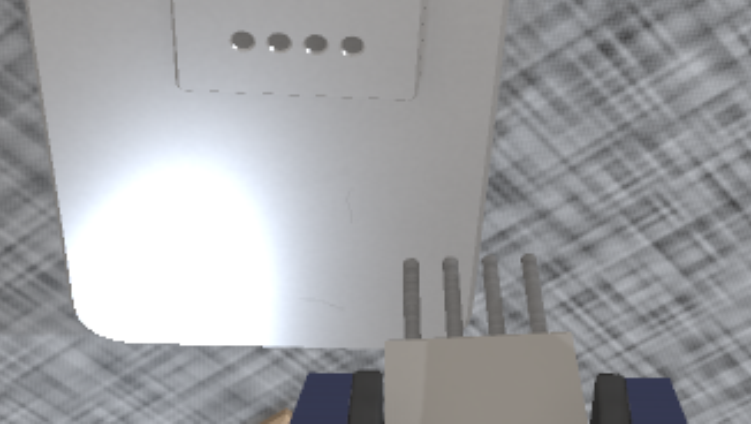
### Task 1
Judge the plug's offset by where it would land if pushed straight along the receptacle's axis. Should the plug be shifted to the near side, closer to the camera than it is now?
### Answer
Yes

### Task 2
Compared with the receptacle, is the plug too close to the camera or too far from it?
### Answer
Too far

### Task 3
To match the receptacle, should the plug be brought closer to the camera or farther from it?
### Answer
Closer

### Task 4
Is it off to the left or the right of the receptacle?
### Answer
right

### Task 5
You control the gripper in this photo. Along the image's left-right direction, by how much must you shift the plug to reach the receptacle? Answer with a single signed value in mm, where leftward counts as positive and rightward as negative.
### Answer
+17.3 mm

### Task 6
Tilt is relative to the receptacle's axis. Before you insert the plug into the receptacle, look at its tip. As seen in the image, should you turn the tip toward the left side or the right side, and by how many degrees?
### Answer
The right side, 3 degrees

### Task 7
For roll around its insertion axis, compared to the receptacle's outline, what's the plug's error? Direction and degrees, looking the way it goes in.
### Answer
Counterclockwise 3°

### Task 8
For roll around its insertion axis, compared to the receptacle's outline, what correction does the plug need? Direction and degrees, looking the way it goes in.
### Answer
Clockwise 3°
